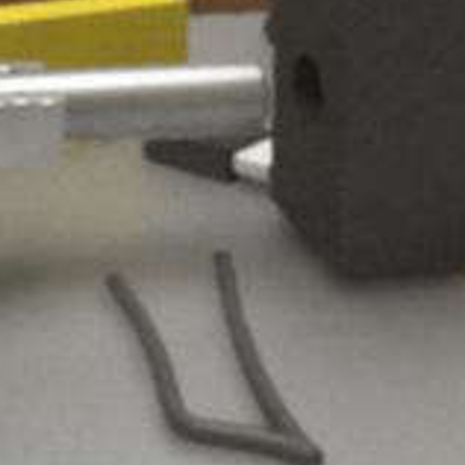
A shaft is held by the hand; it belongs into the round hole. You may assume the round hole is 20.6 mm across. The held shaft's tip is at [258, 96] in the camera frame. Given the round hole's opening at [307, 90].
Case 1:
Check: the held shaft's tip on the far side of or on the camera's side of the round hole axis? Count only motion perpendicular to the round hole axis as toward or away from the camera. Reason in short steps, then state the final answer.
Tip at [258, 96], round hole at [307, 90]
Gap along the axis ≈ 11.6 mm
Pushed straight in, it lands at [298, 94]
Its miss has a component of 8.7 px away from the camera
Scale that way ≈ 1.41 px/mm
Offset = 8.7 / 1.41 = 6.2 mm
=> far side

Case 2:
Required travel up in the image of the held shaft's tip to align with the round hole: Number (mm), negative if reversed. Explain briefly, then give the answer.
Tip at [258, 96], round hole at [307, 90]
Gap along the axis ≈ 11.6 mm
Pushed straight in, it lands at [298, 94]
Its miss has a component of 2.5 px down in the image
Scale that way ≈ 3.65 px/mm
Offset = 2.5 / 3.65 = 0.7 mm
=> 0.7
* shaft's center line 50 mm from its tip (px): [82, 105]
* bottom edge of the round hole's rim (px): [310, 128]
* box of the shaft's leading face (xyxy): [248, 67, 269, 125]
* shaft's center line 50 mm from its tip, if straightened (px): [81, 107]
